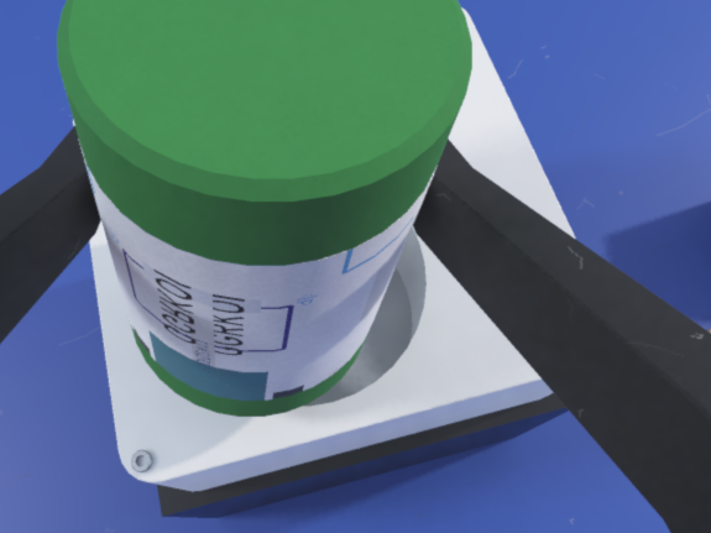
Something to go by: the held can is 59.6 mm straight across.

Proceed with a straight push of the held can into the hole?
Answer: Not yet. Swing the held can's rear end 10 degrees left and 6 degrees closer to the camera, pivoting on its leading end. Shift the held can 13.4 mm right and 5.7 mm farther from the camera. Then push it straight in.
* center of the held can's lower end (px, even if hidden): (250, 296)
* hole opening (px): (297, 274)
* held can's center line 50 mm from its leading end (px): (256, 188)
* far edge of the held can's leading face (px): (223, 204)
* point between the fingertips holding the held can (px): (255, 152)
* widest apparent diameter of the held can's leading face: 223 px
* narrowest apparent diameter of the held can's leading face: 207 px
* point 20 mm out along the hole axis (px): (292, 249)
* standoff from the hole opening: 11.5 mm
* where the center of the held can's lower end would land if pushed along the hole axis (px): (254, 308)
